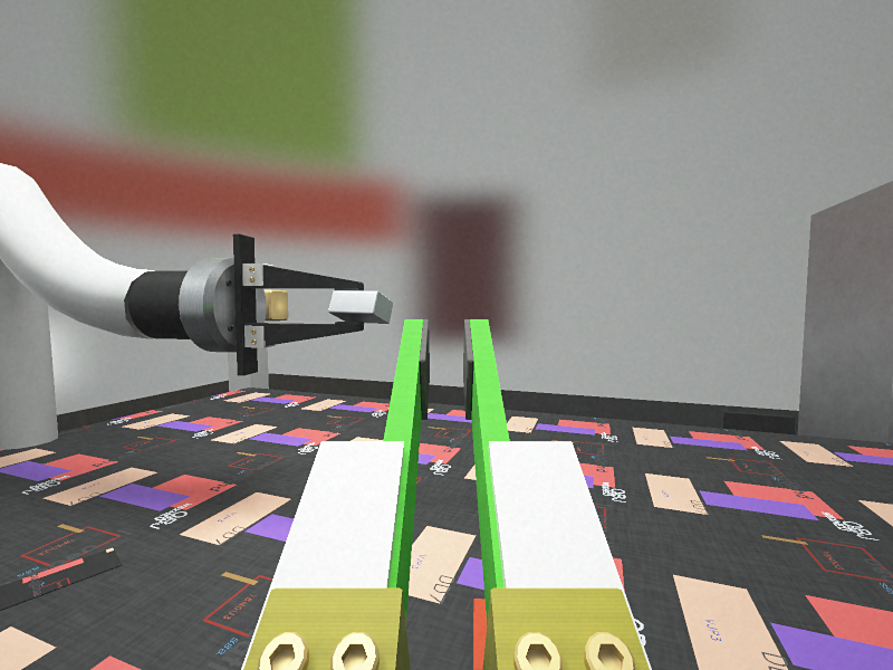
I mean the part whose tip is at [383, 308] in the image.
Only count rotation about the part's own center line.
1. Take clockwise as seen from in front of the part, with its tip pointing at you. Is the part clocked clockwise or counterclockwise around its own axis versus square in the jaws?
clockwise
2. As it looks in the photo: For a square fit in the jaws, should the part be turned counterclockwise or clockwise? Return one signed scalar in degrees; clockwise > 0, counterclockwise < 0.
-20
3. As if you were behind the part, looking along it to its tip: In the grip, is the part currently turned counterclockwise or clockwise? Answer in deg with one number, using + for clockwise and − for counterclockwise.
-20
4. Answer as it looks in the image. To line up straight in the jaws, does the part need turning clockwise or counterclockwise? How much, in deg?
counterclockwise, 20 deg
